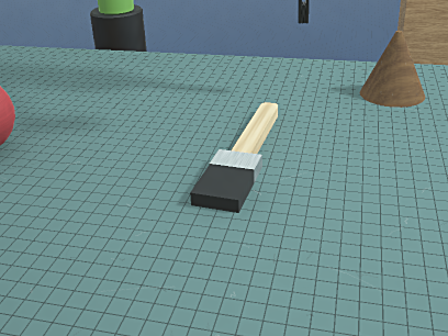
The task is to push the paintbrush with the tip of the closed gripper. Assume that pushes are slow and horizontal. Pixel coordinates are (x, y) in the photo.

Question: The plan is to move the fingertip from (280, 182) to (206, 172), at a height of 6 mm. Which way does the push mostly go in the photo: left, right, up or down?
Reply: left

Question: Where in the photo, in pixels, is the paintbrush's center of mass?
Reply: (241, 156)

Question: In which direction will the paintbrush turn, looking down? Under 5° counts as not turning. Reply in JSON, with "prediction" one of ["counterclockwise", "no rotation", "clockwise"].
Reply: {"prediction": "clockwise"}
